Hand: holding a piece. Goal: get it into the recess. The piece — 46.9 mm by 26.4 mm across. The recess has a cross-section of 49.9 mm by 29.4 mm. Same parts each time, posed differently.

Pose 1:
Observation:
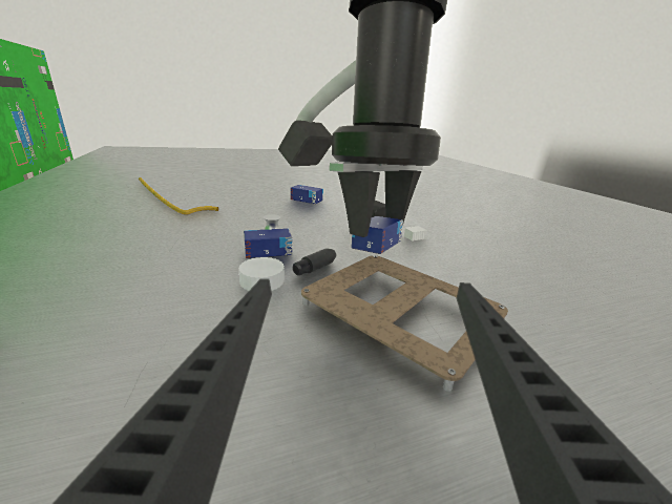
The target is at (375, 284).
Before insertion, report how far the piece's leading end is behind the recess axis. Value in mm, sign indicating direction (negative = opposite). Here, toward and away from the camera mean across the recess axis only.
25

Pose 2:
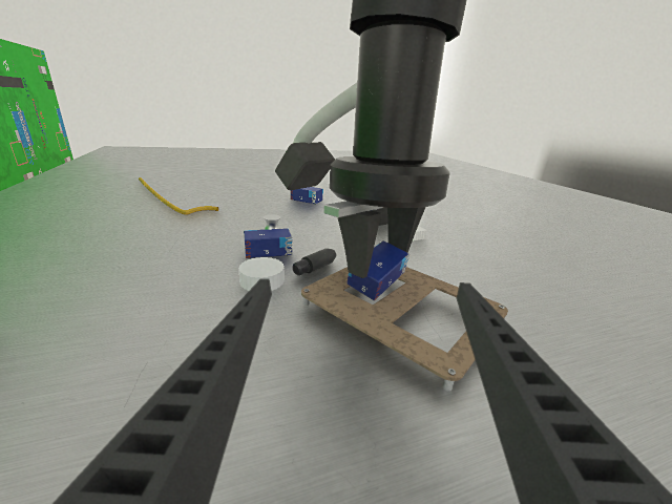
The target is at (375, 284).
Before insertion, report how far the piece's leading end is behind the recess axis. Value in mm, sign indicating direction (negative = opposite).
0

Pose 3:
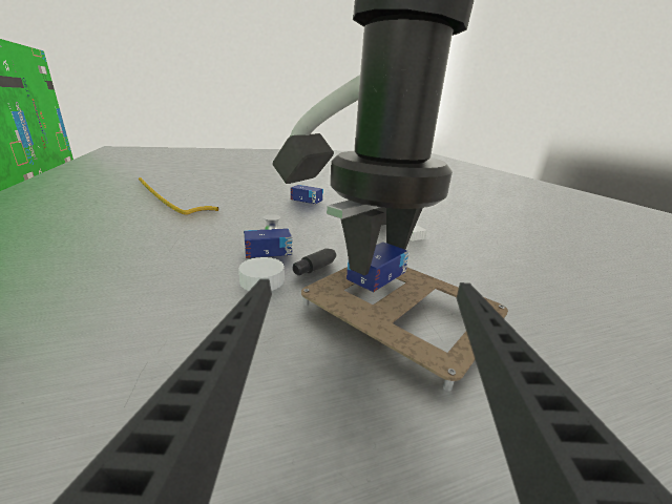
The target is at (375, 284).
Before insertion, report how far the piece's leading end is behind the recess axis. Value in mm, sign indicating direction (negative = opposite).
0

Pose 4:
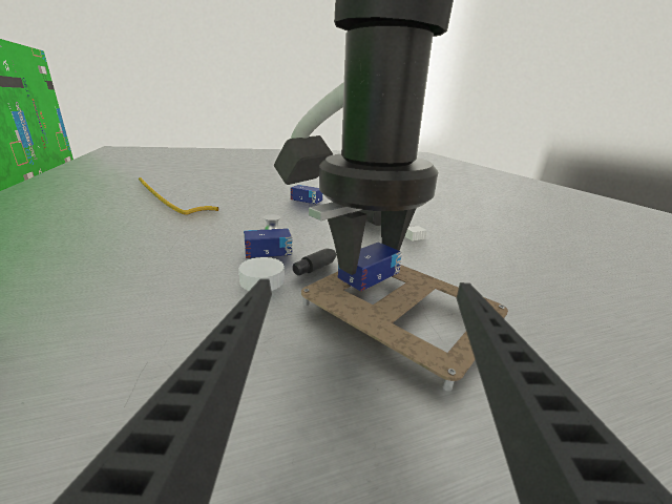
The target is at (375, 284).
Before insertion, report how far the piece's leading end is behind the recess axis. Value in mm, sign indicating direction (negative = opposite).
4

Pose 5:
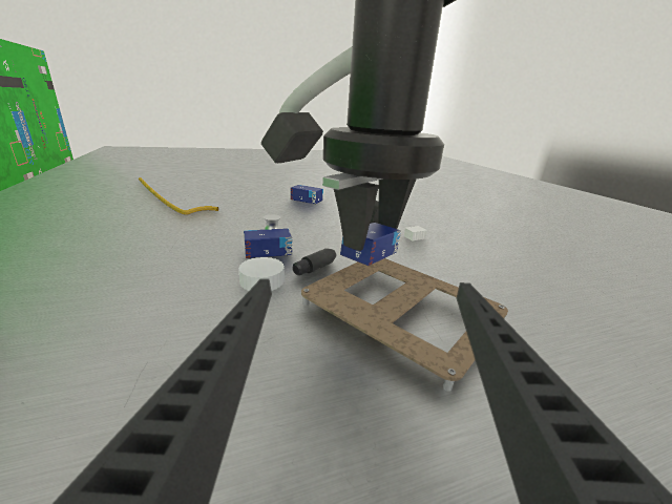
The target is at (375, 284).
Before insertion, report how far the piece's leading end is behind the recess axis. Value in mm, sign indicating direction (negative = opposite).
6

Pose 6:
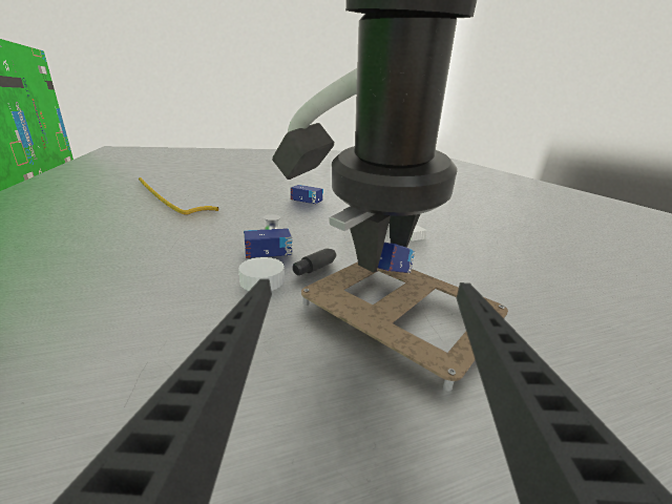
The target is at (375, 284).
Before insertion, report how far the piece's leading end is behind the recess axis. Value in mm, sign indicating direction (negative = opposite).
5
